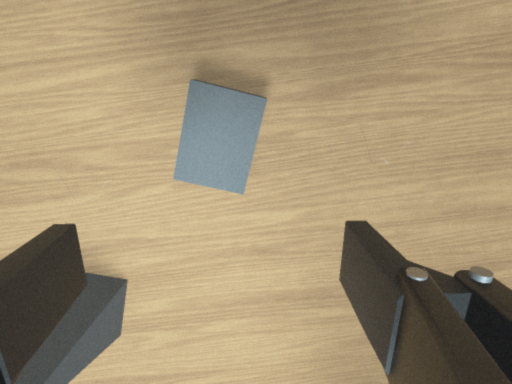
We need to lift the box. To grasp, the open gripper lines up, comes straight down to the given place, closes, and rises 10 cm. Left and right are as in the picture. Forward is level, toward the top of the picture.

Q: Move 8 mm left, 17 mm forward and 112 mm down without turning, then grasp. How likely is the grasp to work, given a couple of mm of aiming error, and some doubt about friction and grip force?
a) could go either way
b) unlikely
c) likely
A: a

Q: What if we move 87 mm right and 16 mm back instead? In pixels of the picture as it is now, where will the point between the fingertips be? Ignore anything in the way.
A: (453, 286)
